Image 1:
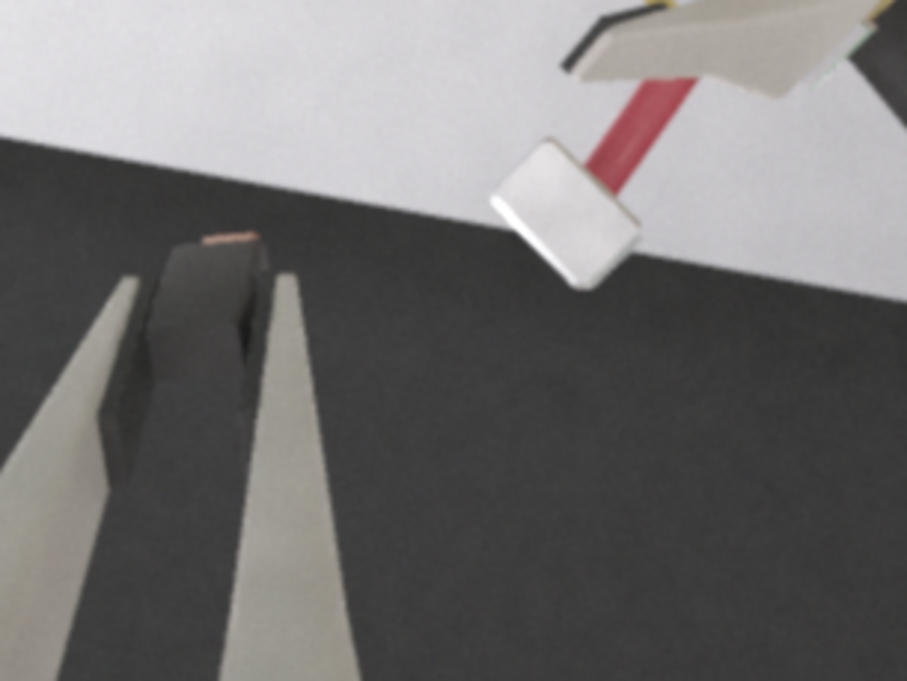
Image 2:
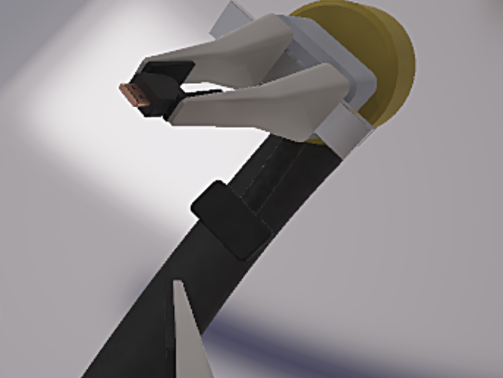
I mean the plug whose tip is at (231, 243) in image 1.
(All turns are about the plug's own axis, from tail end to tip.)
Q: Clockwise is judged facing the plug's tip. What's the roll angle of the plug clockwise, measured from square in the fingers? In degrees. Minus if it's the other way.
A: +5.4
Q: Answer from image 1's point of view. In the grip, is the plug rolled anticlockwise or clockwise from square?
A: Anticlockwise
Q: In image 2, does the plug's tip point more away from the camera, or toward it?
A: Toward
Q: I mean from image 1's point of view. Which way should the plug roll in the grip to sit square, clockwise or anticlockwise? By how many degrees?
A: 5.4° clockwise
